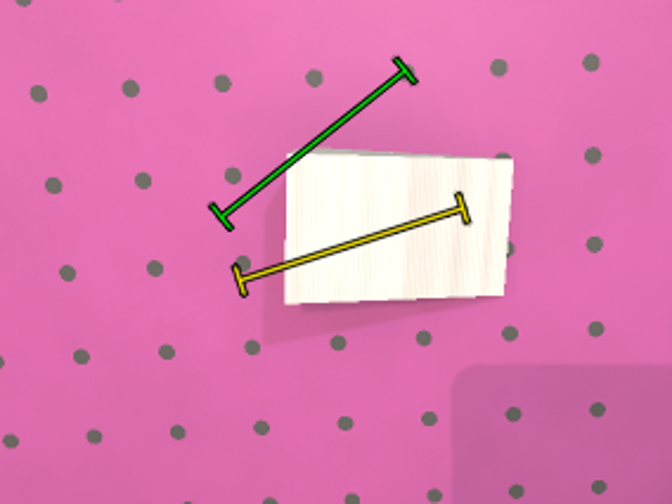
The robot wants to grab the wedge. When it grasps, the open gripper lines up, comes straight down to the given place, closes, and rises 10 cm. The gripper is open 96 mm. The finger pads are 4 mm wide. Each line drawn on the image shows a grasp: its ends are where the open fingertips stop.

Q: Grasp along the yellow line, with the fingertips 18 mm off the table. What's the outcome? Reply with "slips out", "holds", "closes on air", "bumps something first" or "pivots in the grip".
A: slips out
